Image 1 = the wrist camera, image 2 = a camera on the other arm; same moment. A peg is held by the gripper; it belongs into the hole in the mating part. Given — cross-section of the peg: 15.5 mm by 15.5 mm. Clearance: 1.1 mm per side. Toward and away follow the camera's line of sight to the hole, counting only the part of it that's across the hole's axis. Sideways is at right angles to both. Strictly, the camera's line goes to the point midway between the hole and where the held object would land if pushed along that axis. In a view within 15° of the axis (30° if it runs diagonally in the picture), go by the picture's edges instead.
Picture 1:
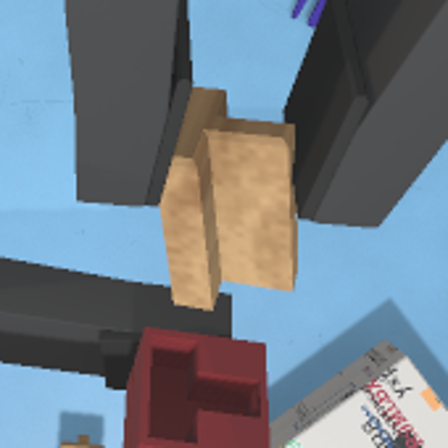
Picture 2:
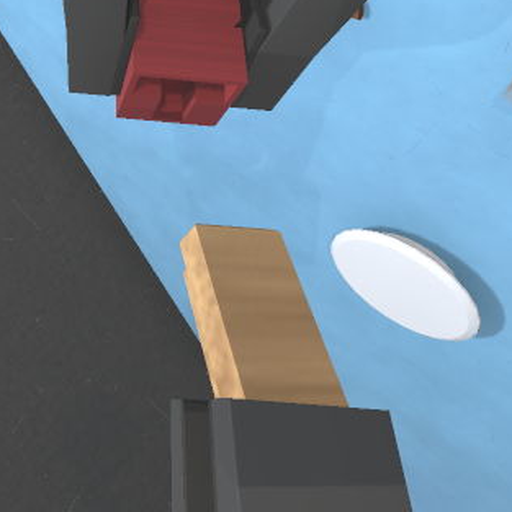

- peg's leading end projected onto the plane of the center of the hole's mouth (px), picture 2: (204, 103)
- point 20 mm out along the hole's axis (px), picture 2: (181, 208)
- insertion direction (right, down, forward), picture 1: [-0.08, 0.67, 0.74]
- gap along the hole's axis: 26 mm
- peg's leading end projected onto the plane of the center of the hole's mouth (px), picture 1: (204, 361)
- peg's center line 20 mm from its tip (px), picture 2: (254, 380)
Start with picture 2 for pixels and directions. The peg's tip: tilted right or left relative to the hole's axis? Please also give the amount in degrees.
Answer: left, 12°
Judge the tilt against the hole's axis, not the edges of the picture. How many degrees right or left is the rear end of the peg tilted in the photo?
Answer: 12° right.
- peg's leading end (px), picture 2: (214, 247)
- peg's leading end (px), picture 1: (240, 275)
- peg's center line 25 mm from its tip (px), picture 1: (230, 143)
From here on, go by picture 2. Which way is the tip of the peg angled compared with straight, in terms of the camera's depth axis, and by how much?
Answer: Away from the camera, 13°
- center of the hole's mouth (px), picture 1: (205, 391)
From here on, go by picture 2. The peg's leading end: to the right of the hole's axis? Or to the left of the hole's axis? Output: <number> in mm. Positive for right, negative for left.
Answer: 5
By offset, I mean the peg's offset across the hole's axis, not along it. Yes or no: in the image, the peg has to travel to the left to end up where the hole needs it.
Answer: Yes
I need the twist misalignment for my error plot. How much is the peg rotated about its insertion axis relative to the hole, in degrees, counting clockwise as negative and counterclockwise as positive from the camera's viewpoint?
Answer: -14°
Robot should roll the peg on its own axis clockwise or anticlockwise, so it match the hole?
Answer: anticlockwise
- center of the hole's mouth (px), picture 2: (177, 101)
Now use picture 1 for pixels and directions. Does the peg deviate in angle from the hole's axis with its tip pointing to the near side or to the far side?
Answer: near side
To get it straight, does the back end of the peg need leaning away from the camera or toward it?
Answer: Toward the camera
